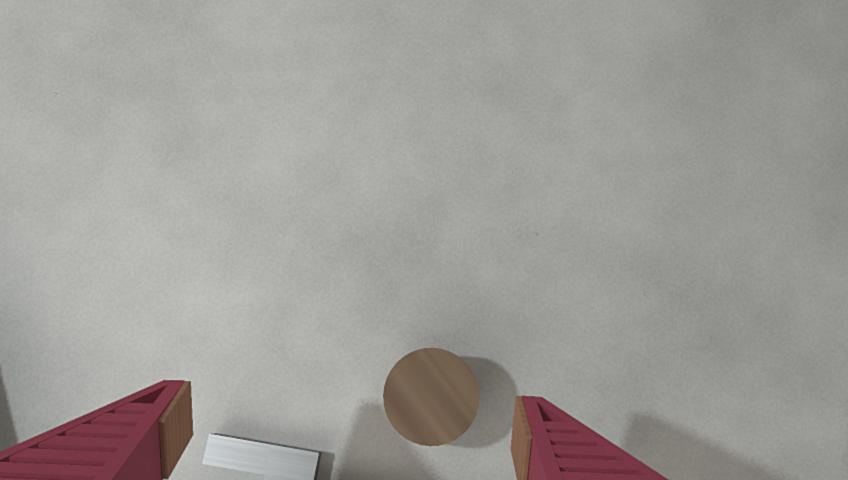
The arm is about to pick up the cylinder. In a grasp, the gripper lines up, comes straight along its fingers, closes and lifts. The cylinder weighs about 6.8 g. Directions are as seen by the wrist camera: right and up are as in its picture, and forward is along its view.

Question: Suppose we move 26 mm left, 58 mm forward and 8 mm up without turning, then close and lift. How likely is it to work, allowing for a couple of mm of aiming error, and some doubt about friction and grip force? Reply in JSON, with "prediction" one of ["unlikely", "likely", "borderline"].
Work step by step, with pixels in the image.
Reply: Open fingertips: (167, 328) and (394, 338)
Their height above the table: 10 mm
Way in: a finger hits the cylinder at (395, 391).
Answer: {"prediction": "unlikely"}
